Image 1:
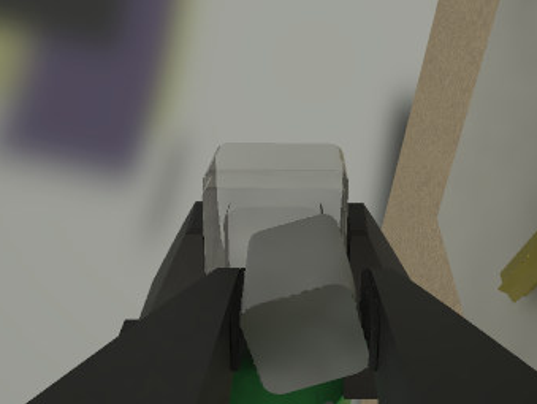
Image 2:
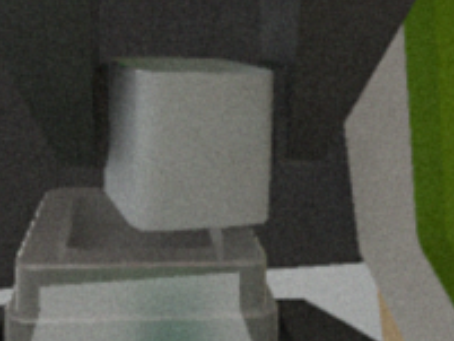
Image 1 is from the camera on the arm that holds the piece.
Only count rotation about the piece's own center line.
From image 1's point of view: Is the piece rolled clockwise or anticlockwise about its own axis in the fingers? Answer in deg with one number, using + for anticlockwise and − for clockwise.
16

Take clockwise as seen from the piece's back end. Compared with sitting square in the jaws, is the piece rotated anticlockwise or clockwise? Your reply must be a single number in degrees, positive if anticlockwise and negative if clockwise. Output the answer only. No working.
16

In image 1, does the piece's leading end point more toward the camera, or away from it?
away
